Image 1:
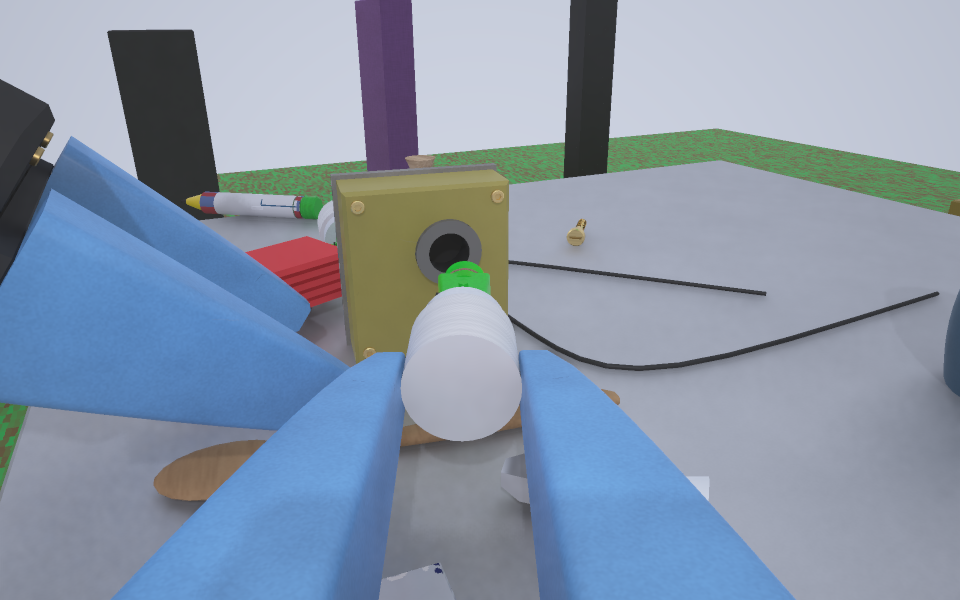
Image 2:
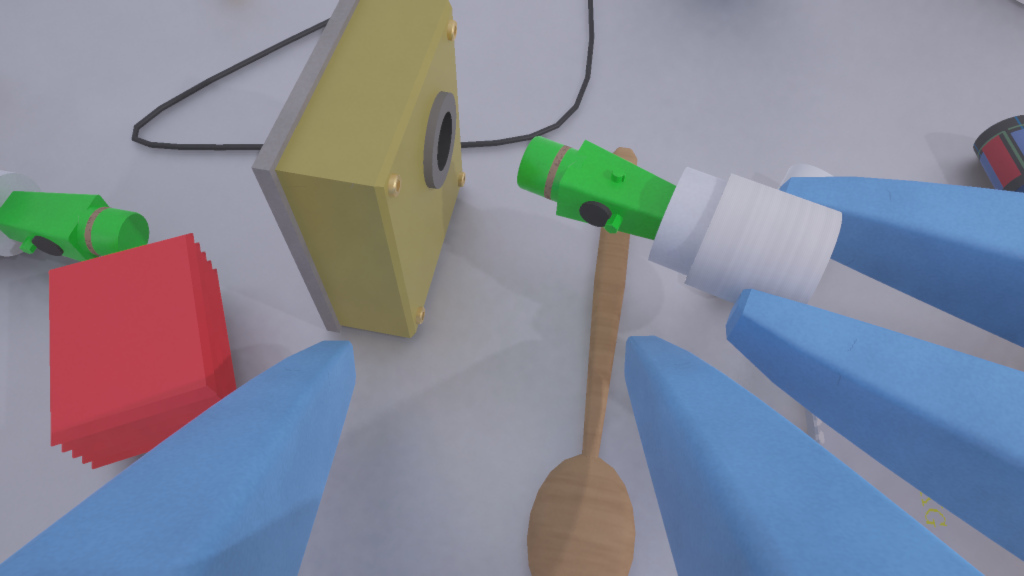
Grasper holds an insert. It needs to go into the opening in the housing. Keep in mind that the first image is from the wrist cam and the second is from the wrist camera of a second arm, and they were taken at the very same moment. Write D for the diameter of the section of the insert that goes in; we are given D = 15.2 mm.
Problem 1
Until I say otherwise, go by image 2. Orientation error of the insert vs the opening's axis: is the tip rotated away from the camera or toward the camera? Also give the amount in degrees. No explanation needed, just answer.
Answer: 11 degrees away
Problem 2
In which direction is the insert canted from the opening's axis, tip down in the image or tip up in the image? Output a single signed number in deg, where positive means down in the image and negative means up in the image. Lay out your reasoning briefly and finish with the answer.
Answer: Tip at (528, 161)
50 mm back along its center line: (701, 227)
If it were straight, that would be at (709, 190)
The difference has a component of 36.0 px down in the image
At about 3.81 px/mm, that's 36.0 / 3.81 = 9.4 mm
Its tail end leans asin(9.4 / 50) = 11° that way, so its tip points up in the image
=> -11
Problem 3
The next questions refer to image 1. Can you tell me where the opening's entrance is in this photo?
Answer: (449, 253)
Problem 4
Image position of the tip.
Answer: (464, 280)
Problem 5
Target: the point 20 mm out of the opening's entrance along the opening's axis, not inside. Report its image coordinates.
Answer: (462, 270)
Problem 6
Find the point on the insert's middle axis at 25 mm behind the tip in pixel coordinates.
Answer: (463, 306)
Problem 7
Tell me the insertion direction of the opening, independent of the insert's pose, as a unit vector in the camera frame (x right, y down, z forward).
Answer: [-0.28, -0.36, 0.89]
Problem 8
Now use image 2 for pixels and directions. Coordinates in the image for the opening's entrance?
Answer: (444, 141)
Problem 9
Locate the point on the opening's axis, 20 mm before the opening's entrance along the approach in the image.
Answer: (515, 152)
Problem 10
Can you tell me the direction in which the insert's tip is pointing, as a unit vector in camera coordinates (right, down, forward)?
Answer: [-0.89, -0.38, 0.23]
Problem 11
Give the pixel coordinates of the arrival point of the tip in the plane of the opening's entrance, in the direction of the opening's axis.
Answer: (445, 148)
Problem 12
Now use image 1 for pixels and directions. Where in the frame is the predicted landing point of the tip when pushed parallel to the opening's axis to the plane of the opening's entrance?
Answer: (449, 259)
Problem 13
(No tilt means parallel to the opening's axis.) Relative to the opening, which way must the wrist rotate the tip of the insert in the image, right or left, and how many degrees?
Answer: Left, 15 degrees
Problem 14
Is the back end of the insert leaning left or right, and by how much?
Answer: Left, 15°
